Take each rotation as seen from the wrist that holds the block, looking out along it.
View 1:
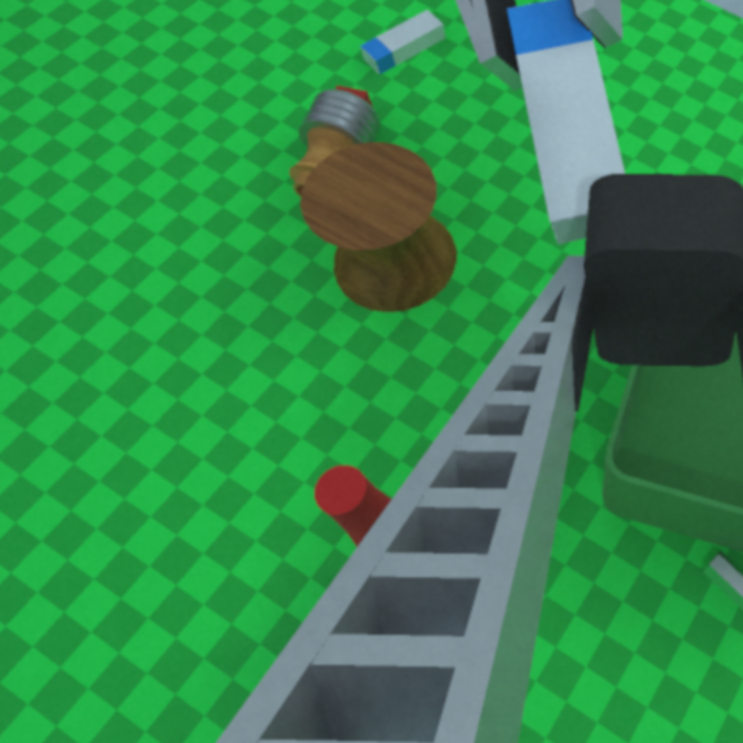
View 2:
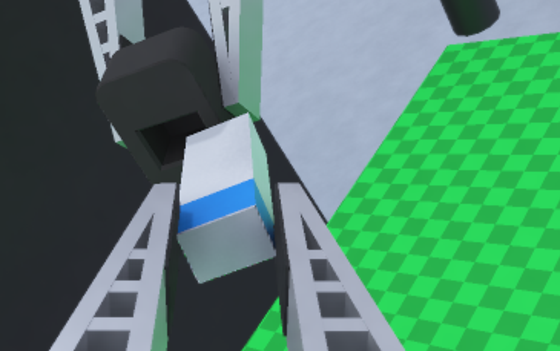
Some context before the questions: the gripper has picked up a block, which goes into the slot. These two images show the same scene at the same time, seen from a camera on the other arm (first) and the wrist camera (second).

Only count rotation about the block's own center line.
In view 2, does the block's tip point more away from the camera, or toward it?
away

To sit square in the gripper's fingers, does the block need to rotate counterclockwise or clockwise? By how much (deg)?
22.6 degrees clockwise

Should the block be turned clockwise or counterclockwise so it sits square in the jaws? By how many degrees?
22.6 degrees clockwise
